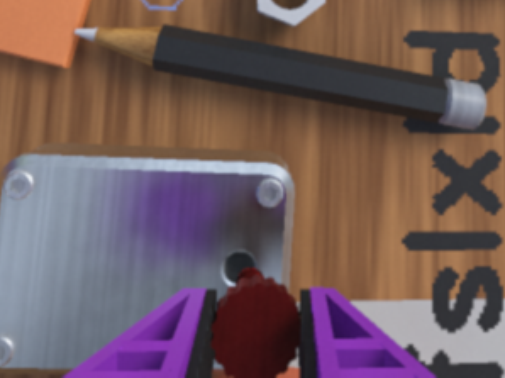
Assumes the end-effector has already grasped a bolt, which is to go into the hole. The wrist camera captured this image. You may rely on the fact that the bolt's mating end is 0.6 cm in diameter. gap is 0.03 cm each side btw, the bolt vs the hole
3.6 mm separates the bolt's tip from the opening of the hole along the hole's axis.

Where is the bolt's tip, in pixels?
(250, 282)

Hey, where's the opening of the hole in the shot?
(239, 268)

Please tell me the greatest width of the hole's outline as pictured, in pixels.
34 px

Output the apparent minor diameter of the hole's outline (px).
31 px

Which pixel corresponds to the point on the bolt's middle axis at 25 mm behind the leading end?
(256, 327)

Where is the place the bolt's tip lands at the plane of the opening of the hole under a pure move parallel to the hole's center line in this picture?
(250, 275)

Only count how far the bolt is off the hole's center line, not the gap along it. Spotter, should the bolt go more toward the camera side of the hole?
Yes

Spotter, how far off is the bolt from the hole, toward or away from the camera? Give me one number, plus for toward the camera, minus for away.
-1 mm

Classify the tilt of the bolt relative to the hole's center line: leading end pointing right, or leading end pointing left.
left

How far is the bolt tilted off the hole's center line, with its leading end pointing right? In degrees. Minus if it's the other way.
-1.9
